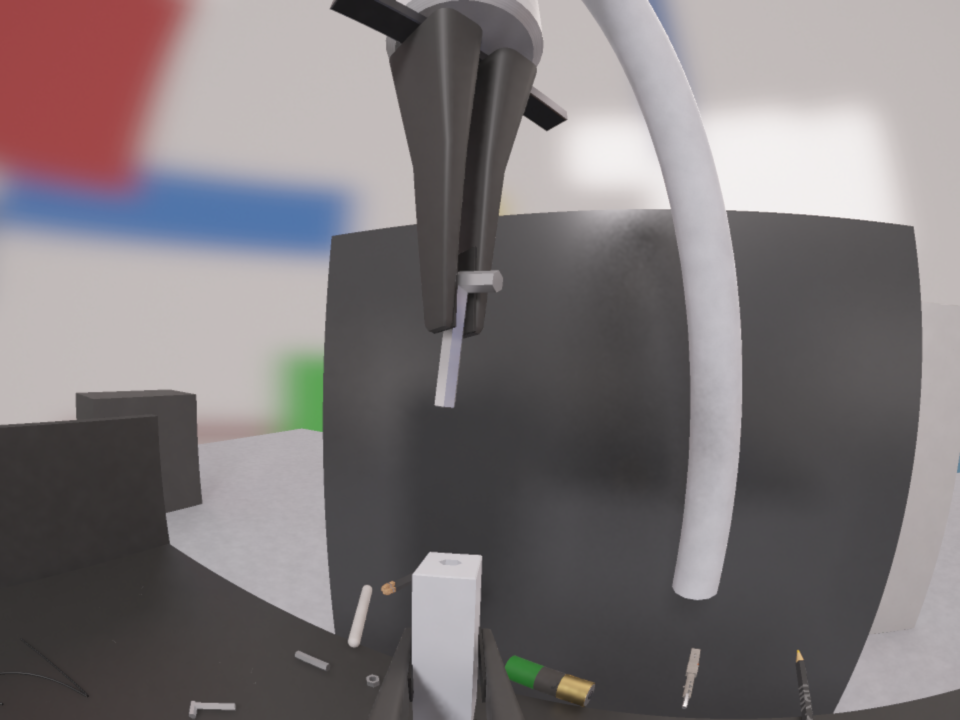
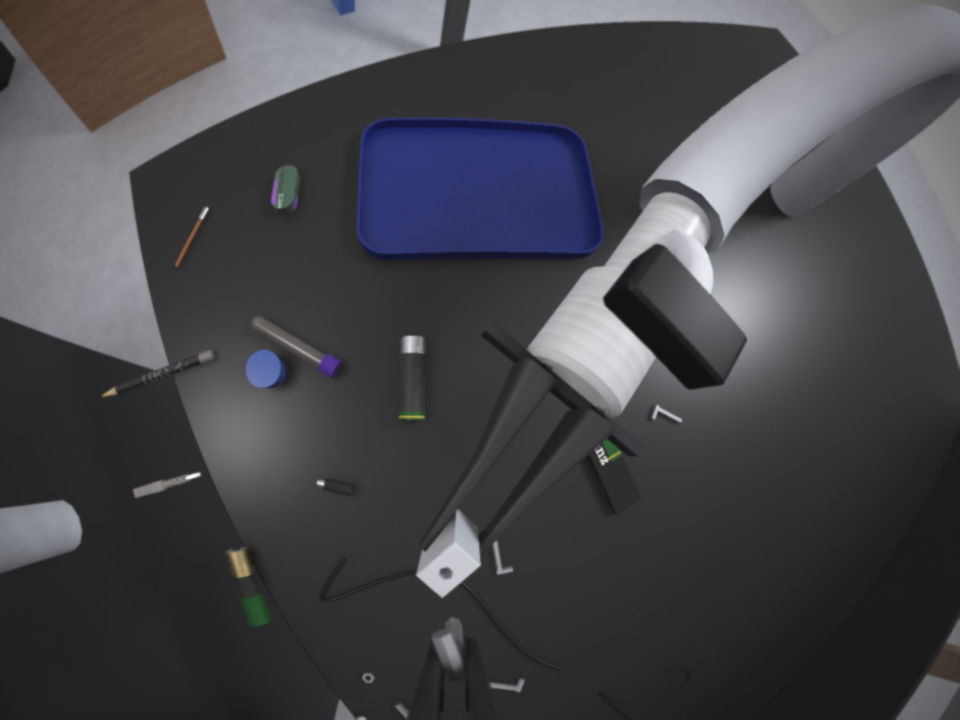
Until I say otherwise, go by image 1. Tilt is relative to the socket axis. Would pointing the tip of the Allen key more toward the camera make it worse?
No

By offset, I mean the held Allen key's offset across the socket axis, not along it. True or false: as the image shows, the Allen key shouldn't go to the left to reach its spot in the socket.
True

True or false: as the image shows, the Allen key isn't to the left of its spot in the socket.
False

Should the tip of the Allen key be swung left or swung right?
It should be swung right.

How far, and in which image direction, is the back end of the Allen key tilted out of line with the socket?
4° to the right

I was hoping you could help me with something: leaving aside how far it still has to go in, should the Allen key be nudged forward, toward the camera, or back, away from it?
back
